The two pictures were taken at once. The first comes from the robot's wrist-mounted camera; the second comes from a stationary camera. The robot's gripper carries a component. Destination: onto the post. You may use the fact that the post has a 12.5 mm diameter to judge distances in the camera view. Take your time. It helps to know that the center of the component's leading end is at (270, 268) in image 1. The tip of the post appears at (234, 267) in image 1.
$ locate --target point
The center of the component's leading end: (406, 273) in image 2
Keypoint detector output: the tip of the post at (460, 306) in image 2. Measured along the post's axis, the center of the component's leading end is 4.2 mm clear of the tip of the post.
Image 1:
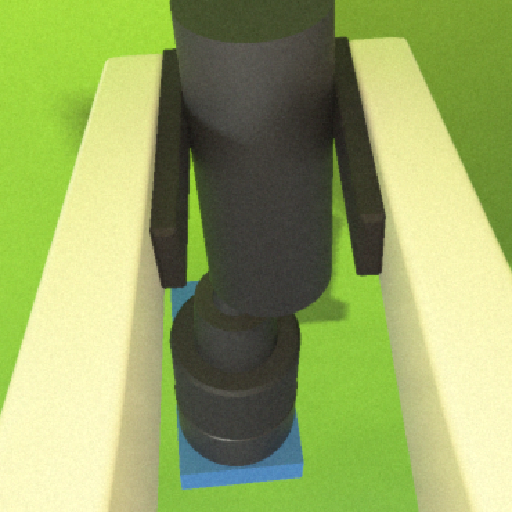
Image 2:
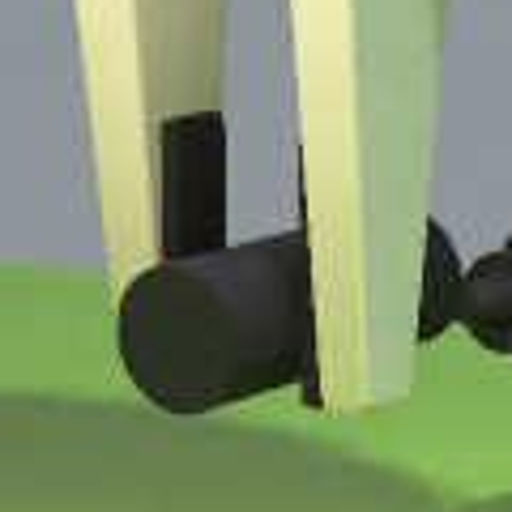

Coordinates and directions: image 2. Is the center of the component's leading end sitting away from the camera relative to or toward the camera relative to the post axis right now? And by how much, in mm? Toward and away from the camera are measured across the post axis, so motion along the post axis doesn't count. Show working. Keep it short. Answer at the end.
Image 2: leading end at (406, 273), post at (460, 306)
Image 1: leading end at (270, 268), post at (234, 267)
Let g be the gap along the axis, d the offset away from image 2's camera, and s the offset downward in image 2
s ≈ -4.2 mm
In image 2 it looks 5.4 mm out along the axis: 0.63 g + 0.77 d + 0.01 s = 5.4
In image 1 it looks 4.5 mm across the axis (right is positive): 0.97 d - 0.24 s = 4.5
Solving: g = 4.2 mm, d = 3.6 mm
=> Away, 3.6 mm
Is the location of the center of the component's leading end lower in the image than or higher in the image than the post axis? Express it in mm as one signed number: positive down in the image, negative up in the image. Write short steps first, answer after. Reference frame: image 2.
Leading end at (406, 273), post at (460, 306)
Gap along the axis ≈ 4.2 mm
Pushed straight on, it lands at (430, 271)
Its miss has a component of 38.2 px up in the image
Scale that way ≈ 9.17 px/mm
Offset = 38.2 / 9.17 = 4.2 mm
=> -4.2
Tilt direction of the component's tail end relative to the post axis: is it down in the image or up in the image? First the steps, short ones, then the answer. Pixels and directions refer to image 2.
Leading end at (406, 273)
30 mm back along its center line: (232, 324)
If it were straight, that would be at (218, 291)
The difference has a component of 34.3 px down in the image
At about 9.79 px/mm, that's 34.3 / 9.79 = 3.5 mm
Its tail end leans asin(3.5 / 30) = 7° that way, so its leading end points up in the image
=> Down
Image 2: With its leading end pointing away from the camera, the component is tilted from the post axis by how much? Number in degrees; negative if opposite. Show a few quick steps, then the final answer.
If it were straight, the component would be seen about 40° from end-on
It's seen about 38° from end-on
Its tail end leans 40 - 38 = 2° toward the camera, so its leading end points away from the camera
=> 2
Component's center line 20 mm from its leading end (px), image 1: (262, 149)
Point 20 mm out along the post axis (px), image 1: (233, 166)
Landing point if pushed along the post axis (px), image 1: (269, 287)
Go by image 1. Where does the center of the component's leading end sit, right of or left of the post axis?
Right
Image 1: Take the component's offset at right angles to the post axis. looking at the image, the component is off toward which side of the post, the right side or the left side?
the right side
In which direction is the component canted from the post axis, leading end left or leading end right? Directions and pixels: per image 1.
Right
